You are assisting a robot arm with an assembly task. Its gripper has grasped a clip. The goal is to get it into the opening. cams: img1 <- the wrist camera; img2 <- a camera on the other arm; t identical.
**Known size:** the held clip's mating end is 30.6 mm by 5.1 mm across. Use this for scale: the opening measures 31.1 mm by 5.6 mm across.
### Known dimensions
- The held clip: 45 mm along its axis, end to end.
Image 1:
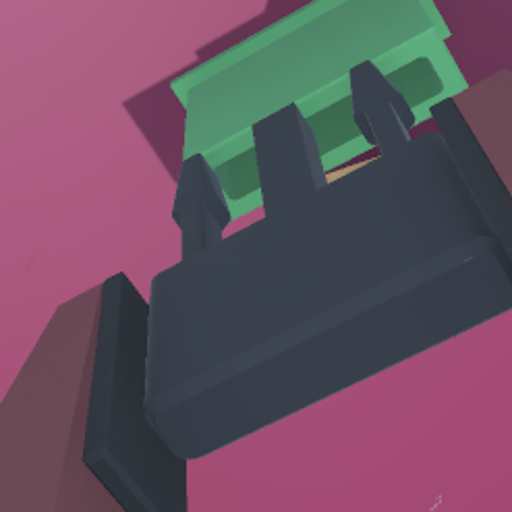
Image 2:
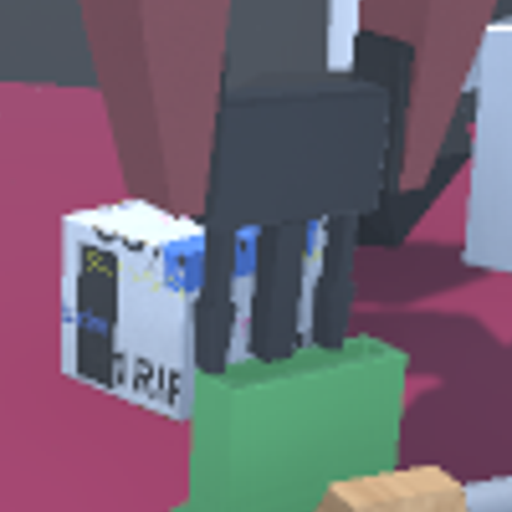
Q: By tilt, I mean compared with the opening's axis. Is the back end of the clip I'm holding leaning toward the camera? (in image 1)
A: No.

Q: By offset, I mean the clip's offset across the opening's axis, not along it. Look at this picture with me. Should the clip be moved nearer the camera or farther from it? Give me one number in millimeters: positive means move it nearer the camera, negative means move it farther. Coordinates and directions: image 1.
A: -1.8 mm

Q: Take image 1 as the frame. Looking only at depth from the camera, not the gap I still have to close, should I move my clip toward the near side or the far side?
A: Toward the far side.

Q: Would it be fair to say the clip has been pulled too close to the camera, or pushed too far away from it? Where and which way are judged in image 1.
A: pulled

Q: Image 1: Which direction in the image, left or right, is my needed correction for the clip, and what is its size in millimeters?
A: Right, 5.3 mm
